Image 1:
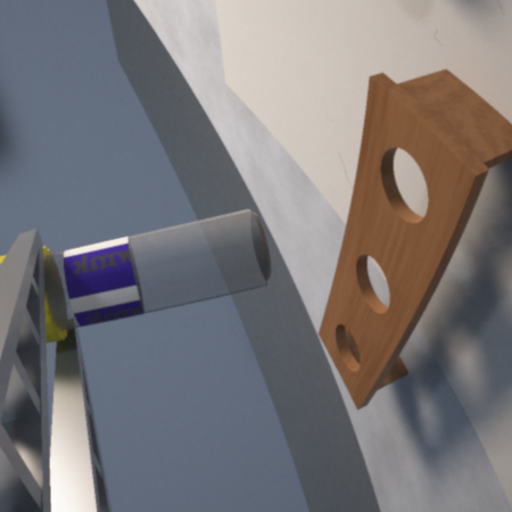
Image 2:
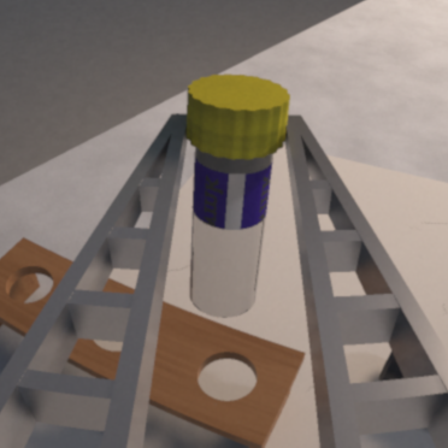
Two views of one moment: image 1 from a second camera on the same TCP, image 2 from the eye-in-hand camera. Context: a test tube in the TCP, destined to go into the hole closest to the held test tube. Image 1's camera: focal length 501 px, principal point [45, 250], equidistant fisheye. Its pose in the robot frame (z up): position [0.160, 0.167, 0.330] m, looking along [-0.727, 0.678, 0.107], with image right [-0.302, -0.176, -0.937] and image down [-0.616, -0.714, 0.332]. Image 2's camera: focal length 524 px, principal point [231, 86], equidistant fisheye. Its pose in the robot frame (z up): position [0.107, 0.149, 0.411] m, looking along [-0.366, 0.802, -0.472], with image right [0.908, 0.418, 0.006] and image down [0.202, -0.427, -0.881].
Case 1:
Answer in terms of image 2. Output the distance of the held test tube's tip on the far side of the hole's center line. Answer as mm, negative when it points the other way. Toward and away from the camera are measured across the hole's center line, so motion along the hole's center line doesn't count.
0
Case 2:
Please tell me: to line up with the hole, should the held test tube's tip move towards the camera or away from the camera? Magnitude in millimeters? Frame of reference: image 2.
0 mm
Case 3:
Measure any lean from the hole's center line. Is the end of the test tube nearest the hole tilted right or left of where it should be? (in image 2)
left
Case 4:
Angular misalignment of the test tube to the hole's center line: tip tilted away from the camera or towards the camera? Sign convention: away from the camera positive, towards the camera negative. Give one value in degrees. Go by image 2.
-8
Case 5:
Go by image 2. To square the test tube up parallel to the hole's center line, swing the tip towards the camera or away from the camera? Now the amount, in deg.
Away, 8°
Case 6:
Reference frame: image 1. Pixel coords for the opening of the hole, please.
[403, 185]
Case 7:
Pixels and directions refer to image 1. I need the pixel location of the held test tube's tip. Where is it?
[260, 247]
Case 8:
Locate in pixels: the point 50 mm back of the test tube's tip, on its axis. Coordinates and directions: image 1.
[54, 292]
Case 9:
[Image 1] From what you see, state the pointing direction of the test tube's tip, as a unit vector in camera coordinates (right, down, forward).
[0.95, -0.22, -0.21]
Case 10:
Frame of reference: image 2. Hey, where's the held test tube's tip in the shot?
[222, 297]
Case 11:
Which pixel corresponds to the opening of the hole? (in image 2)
[227, 375]
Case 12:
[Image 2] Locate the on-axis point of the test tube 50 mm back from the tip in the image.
[235, 135]
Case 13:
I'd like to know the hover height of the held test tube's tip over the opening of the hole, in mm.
44 mm
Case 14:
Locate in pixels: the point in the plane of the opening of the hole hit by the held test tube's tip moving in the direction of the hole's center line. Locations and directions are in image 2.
[223, 374]
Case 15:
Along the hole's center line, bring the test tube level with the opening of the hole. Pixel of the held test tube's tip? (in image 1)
[403, 190]
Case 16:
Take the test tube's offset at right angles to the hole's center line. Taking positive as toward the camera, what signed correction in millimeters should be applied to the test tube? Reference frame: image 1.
+1 mm
